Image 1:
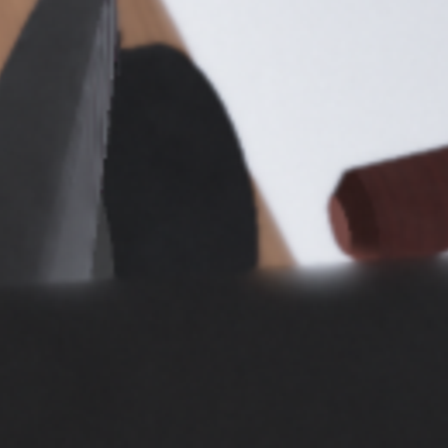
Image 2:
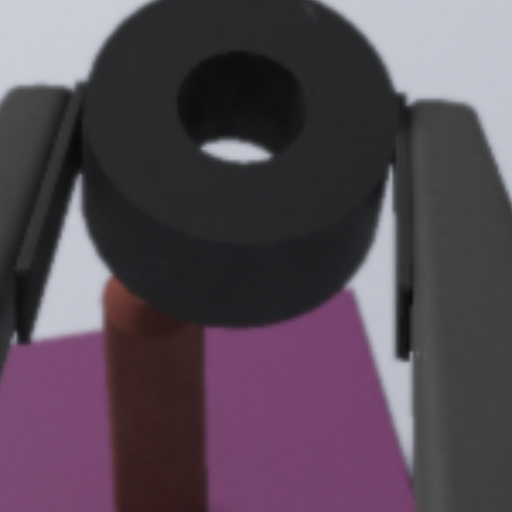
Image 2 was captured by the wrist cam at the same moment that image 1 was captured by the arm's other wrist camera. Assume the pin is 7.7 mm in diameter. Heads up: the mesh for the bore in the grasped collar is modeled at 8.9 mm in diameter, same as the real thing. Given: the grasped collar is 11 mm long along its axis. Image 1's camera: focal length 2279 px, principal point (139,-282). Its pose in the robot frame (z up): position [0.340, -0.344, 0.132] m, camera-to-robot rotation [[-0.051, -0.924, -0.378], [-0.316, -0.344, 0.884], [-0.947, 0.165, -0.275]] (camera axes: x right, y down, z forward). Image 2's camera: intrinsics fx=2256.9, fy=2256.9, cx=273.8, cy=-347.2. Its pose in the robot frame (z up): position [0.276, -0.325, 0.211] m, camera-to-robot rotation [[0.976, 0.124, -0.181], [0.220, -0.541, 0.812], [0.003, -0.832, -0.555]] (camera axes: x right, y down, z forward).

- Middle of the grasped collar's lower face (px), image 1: (185,193)
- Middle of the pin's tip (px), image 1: (338,225)
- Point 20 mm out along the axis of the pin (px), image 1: (73,290)
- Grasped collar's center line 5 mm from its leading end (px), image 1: (121,208)
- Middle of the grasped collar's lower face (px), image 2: (230,194)
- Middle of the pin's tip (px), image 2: (151,281)
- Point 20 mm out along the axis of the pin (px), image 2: (143,86)
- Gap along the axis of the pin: 11.8 mm
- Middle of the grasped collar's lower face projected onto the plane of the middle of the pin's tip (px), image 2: (232,306)
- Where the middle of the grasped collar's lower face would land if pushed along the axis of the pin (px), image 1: (341,156)

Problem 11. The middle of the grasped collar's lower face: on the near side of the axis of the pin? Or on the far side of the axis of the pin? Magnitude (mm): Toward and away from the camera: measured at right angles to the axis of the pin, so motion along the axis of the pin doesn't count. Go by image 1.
Near side, 4.5 mm

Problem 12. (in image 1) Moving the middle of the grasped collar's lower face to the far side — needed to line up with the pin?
Yes

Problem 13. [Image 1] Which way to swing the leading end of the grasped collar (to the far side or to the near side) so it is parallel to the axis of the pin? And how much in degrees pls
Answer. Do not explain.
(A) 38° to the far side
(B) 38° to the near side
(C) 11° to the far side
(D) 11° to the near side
D

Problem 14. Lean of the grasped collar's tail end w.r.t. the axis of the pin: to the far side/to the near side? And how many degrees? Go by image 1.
Near side, 11°

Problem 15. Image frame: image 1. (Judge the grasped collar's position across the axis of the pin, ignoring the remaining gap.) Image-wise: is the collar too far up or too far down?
Too far up
